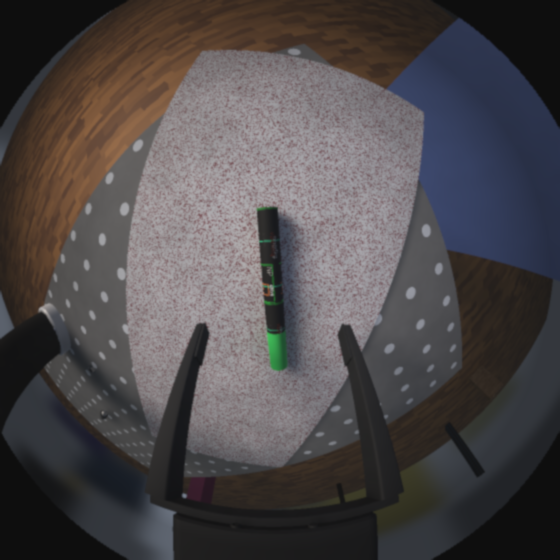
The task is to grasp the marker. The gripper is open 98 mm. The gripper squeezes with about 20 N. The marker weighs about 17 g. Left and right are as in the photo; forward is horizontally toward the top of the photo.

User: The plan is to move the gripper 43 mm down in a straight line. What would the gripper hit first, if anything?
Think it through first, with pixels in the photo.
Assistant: Path of the gripper's tip: [273, 330] to [273, 307]
Height above the table: 33 mm to -10 mm
After 31 mm, a finger hits the table at [219, 316].
Answer: The table
